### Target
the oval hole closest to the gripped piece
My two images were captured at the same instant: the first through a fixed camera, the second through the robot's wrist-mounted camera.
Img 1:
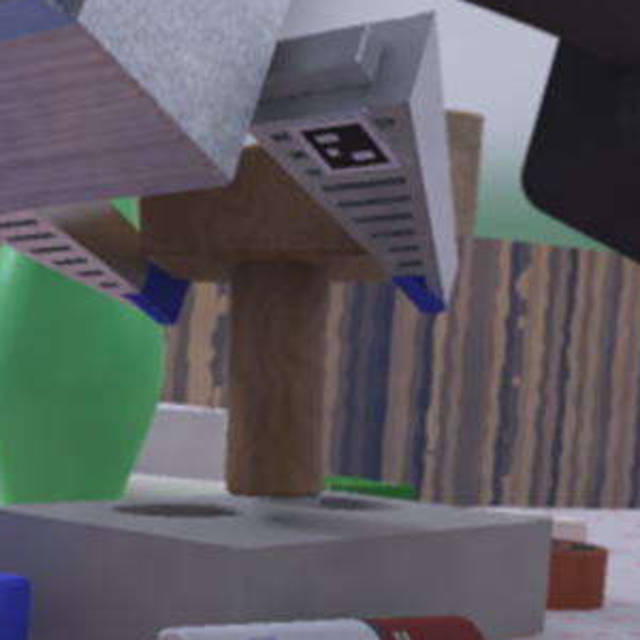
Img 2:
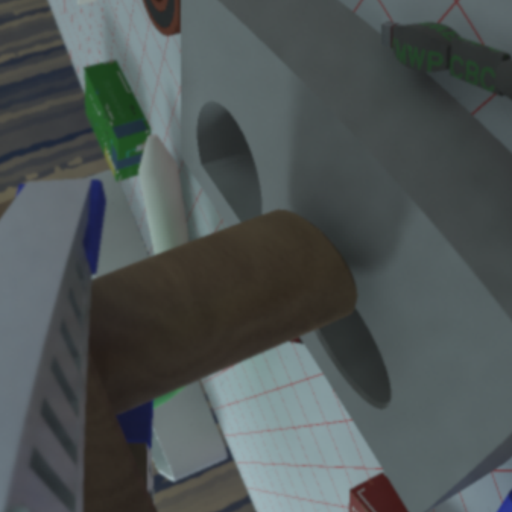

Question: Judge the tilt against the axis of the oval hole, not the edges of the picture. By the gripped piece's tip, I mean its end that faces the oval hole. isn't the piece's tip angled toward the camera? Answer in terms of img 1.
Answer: yes
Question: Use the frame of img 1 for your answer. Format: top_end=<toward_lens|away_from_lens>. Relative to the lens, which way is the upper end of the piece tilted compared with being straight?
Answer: top_end=away_from_lens
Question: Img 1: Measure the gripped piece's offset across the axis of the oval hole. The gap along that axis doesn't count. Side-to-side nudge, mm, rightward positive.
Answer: -20.3 mm
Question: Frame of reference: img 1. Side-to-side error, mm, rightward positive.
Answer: 20.3 mm
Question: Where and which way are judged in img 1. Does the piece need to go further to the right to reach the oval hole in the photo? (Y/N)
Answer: N
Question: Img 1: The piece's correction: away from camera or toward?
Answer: Away from the camera.
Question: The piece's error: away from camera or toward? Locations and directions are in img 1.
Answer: Toward the camera.
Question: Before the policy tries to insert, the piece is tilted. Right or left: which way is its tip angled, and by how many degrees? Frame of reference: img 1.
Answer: Right, 2.6 degrees
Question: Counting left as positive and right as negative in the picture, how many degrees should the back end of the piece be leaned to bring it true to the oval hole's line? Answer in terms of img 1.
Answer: -2.6°
